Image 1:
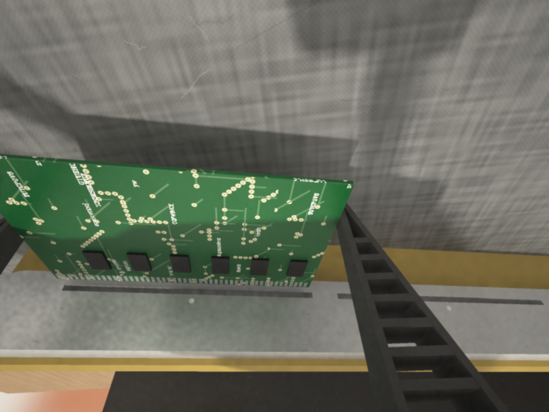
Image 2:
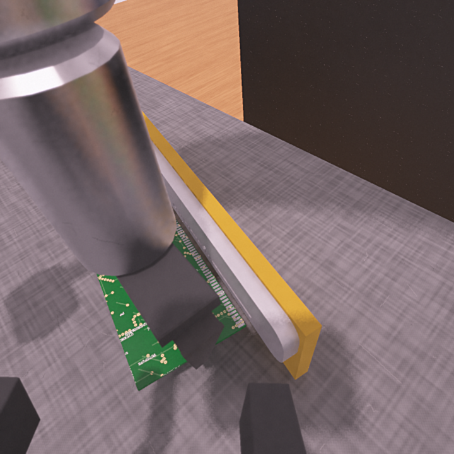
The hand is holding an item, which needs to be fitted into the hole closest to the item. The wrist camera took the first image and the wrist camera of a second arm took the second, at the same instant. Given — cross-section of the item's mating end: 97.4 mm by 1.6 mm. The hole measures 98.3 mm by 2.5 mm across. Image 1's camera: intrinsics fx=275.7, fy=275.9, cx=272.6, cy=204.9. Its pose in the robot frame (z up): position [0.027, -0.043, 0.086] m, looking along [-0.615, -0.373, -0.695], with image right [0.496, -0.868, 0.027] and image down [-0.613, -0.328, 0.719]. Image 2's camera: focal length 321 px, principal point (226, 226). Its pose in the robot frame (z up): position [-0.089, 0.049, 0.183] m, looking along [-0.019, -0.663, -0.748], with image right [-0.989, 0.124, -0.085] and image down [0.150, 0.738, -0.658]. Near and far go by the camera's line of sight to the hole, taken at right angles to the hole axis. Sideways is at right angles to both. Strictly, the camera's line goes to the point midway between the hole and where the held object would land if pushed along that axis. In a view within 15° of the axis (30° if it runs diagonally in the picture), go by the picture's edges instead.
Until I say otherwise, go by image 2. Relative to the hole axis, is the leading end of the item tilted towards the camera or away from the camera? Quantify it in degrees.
0°
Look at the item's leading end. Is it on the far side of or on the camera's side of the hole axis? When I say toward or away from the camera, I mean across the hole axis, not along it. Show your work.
Image 2: leading end at (202, 259), hole at (206, 251)
Image 1: leading end at (189, 281), hole at (193, 291)
Let g be the gap along the axis, d the offset away from image 2's camera, and s the offset downward in image 2
s ≈ 2.7 mm
In image 2 it looks 3.8 mm out along the axis: 0.98 g + 0.18 d = 3.8
In image 1 it looks -0.9 mm across the axis (right is positive): 0.82 d - 0.58 s = -0.9
Solving: g = 3.7 mm, d = 0.8 mm
Final answer: far side
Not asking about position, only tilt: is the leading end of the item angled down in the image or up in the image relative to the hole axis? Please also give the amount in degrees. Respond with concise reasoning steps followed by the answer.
Leading end at (202, 259)
50 mm back along its center line: (121, 300)
If it were straight, that would be at (121, 300)
The difference has a component of 0.0 px down in the image
At about 1.83 px/mm, that's 0.0 / 1.83 = 0.0 mm
Its rear end leans asin(0.0 / 50) = 0° that way
Final answer: 0°
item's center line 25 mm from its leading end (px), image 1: (182, 244)
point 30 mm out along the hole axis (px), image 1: (185, 248)
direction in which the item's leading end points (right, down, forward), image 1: [-0.12, 0.69, 0.71]
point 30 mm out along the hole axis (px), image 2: (159, 275)
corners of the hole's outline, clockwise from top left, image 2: (173, 203), (249, 314), (249, 316), (174, 206)
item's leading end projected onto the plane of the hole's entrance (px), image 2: (207, 256)
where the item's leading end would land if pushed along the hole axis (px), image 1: (190, 286)
